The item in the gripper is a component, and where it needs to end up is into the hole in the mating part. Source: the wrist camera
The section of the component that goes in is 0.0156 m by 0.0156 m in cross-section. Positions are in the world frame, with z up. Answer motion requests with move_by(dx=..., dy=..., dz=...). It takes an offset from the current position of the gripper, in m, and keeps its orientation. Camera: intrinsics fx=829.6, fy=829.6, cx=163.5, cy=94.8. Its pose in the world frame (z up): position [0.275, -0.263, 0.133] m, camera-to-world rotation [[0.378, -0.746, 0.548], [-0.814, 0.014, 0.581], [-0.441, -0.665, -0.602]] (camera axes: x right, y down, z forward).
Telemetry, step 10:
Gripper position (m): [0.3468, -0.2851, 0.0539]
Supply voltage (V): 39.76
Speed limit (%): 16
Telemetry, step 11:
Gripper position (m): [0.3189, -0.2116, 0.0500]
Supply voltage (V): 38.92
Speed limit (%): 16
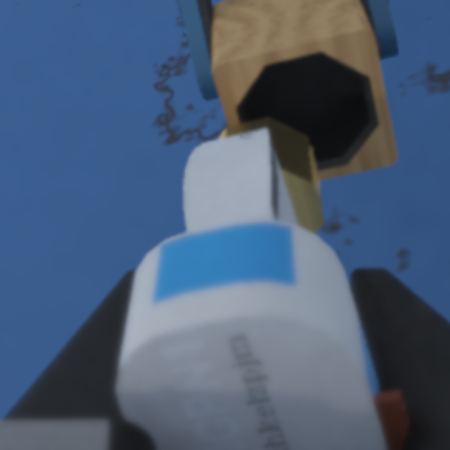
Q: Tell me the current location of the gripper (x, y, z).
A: [0.3189, -0.2116, 0.0500]
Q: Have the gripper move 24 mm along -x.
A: move_by(dx=-0.0240, dy=0.0000, dz=0.0000)
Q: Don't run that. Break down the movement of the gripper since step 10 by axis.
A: [-0.0279, 0.0735, -0.0039]
